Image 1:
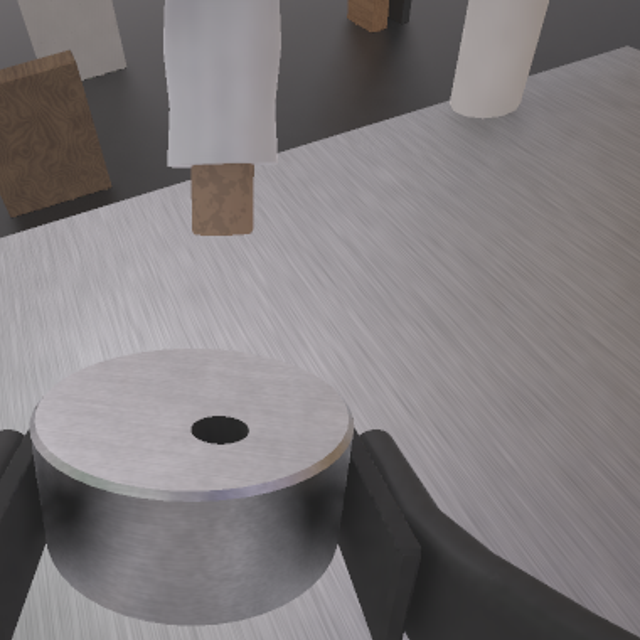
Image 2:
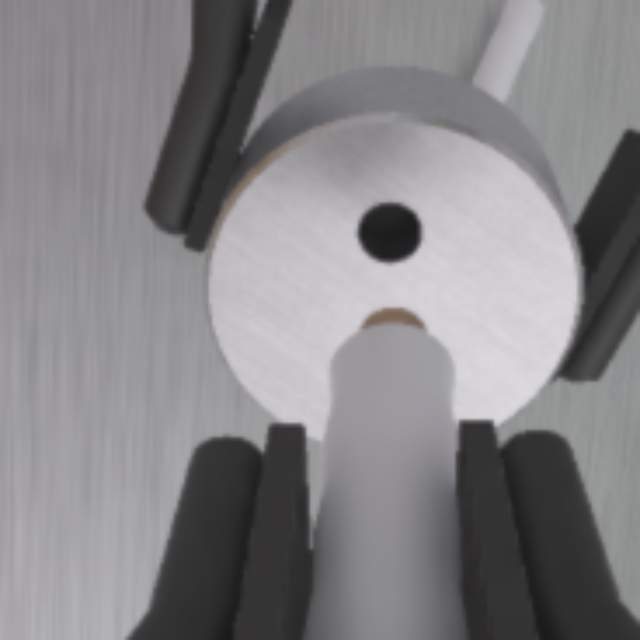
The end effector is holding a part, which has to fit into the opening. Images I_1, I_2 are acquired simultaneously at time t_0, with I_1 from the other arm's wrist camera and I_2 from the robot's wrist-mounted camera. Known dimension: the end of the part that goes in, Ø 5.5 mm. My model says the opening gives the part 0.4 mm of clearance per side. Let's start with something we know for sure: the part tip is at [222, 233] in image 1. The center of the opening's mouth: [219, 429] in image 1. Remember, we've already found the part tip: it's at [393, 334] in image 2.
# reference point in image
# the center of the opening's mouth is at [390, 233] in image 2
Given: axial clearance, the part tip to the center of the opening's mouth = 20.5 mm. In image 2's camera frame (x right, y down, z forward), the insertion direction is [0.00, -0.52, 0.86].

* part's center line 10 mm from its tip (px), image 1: [222, 110]
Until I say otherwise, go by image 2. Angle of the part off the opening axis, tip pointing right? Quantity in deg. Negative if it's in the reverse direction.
1
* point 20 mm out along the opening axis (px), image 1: [224, 238]
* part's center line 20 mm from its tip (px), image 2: [389, 504]
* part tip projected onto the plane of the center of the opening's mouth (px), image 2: [392, 231]
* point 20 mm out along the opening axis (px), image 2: [390, 333]
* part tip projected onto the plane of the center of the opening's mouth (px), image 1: [218, 430]
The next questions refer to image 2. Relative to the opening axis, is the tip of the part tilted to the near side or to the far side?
near side
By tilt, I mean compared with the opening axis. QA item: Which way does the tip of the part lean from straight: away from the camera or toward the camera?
The tip leans 5° toward the camera.
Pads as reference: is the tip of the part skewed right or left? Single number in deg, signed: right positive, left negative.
2
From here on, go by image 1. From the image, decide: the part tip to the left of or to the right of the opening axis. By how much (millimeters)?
left, 0.1 mm
